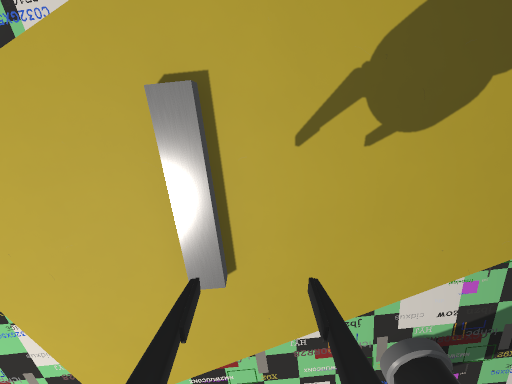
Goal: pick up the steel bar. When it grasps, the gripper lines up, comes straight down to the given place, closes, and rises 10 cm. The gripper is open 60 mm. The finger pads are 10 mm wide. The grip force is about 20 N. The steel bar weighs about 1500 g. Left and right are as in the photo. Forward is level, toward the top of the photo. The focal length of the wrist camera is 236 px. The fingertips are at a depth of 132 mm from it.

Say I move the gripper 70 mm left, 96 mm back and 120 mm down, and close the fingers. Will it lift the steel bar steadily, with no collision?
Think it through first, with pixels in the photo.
Open fingertips: [168, 279] and [220, 279]
Their height above the table: 14 mm
Way in: a finger hits the steel bar at [220, 280].
Answer: No
